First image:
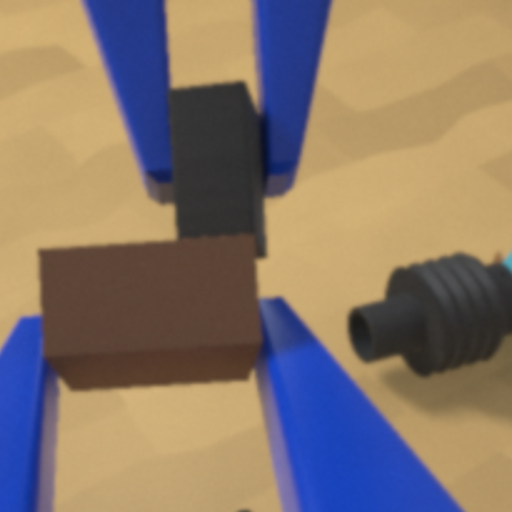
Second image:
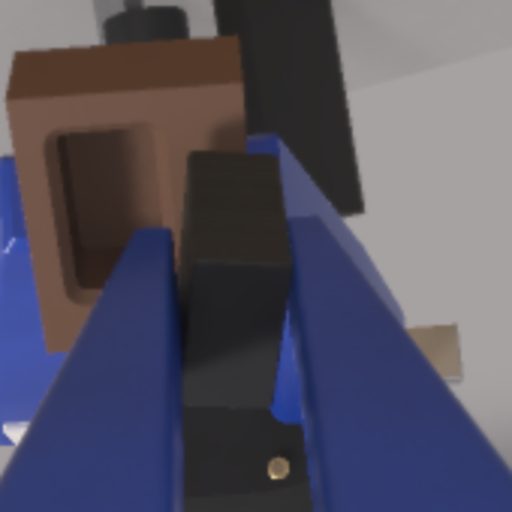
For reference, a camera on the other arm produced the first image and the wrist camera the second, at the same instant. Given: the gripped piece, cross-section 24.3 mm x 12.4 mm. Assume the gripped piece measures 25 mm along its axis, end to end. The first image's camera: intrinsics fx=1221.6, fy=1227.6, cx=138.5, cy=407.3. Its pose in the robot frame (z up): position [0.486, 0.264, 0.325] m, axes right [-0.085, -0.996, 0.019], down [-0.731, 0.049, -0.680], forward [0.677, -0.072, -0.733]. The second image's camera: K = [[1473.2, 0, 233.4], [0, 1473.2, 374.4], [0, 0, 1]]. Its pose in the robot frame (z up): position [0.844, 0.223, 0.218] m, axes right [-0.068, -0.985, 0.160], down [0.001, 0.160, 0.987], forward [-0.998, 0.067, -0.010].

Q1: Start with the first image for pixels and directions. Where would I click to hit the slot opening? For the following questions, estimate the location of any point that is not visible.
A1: [130, 276]
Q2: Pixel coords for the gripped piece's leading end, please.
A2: [224, 253]
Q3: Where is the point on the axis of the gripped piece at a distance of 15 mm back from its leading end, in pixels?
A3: [219, 161]
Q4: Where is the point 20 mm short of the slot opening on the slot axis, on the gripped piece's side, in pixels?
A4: [123, 158]
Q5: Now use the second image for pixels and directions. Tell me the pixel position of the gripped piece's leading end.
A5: [226, 224]
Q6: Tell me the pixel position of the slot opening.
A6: [113, 217]
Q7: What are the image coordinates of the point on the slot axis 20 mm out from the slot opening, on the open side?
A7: [109, 294]
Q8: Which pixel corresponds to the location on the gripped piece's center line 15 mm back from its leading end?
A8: [230, 291]
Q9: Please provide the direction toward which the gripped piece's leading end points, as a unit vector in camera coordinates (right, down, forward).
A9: [-0.05, -0.67, 0.74]
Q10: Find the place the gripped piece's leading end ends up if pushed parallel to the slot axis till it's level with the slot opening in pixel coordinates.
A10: [225, 215]
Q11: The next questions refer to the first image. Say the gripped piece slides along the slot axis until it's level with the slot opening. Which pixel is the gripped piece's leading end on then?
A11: [225, 268]
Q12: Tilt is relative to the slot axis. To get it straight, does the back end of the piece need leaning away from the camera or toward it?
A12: Away from the camera
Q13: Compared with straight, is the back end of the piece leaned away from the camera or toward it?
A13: Toward the camera
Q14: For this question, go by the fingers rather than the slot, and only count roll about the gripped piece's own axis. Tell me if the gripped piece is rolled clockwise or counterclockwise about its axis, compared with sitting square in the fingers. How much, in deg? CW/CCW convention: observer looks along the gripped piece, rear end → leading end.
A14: 8.5° clockwise
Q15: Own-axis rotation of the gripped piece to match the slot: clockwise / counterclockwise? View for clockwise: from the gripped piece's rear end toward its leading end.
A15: Counterclockwise
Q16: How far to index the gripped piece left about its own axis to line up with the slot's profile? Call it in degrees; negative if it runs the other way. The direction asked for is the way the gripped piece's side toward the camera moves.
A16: -8.5
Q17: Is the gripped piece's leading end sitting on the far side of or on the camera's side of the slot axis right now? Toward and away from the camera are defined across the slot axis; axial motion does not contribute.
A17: Camera's side
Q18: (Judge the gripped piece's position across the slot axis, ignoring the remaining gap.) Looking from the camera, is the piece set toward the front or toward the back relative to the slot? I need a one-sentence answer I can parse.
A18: It is set toward the front.
